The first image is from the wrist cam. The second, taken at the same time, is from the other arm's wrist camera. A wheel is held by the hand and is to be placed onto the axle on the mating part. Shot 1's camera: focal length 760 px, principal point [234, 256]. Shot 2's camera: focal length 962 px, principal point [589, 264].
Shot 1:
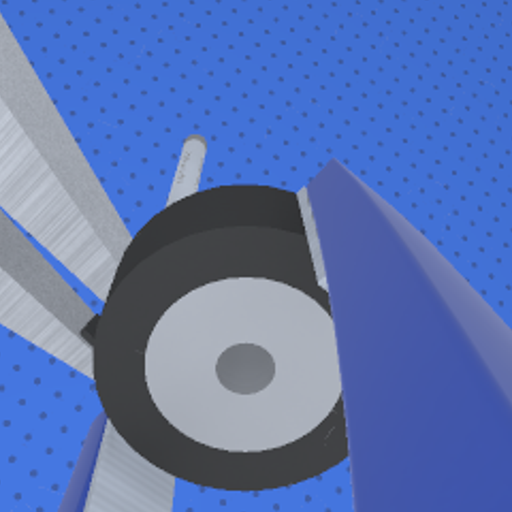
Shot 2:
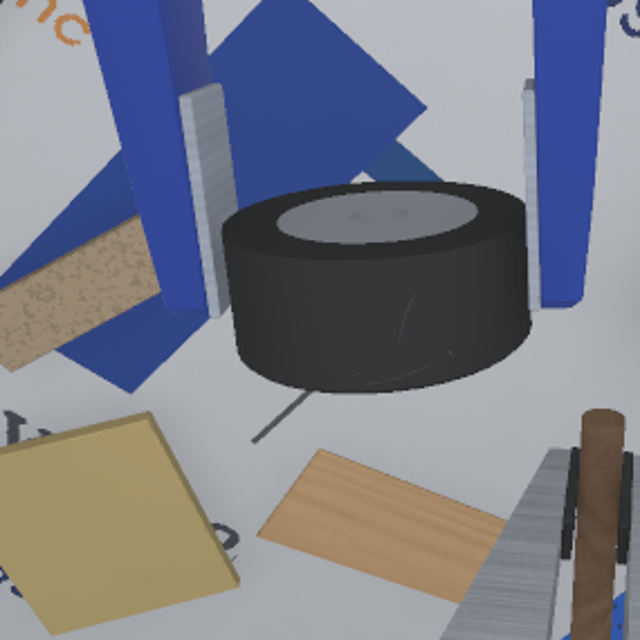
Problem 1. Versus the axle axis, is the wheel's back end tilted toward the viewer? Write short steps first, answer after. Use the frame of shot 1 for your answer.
If it were straight, the wheel would be seen about 30° from end-on
It's seen about 27° from end-on
Its back end leans 30 - 27 = 3° toward the viewer, so its leading end points away from the viewer
Final answer: Yes

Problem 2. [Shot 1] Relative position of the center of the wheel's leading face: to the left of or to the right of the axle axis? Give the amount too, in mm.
Right, 16.9 mm

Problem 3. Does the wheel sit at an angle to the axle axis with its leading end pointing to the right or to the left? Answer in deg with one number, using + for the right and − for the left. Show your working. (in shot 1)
Leading end at [244, 308]
10 mm back along its center line: [244, 339]
If it were straight, that would be at [242, 342]
The difference has a component of 1.5 px to the right
At about 6.6 px/mm, that's 1.5 / 6.6 = 0.2 mm
Its back end leans asin(0.2 / 10) = 1° that way, so its leading end points to the left
Final answer: -1

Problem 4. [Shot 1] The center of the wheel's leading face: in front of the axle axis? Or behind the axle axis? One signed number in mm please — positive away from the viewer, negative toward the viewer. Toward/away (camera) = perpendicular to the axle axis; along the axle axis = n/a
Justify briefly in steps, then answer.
Shot 1: leading end at [244, 308], axle at [134, 387]
Shot 2: leading end at [388, 333], axle at [603, 418]
Let g be the gap along the axis, d the offset away from shot 1's camera, and s the offset to the right in shot 1
s ≈ 16.9 mm
In shot 1 it looks -16.2 mm out along the axis: 0.6 g + 0.8 d - 0.07 s = -16.2
In shot 2 it looks 10.5 mm out along the axis: 0.89 g + 0.25 d + 0.37 s = 10.5
Solving: g = 12.7 mm, d = -28.3 mm
Final answer: -28.3
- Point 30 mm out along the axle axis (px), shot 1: [106, 500]
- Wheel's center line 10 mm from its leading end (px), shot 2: [383, 270]
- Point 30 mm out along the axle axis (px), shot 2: [614, 233]
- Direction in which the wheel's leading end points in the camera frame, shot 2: [0.01, 0.95, 0.31]
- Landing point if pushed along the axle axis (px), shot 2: [389, 411]
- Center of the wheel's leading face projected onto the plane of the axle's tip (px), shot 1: [245, 272]
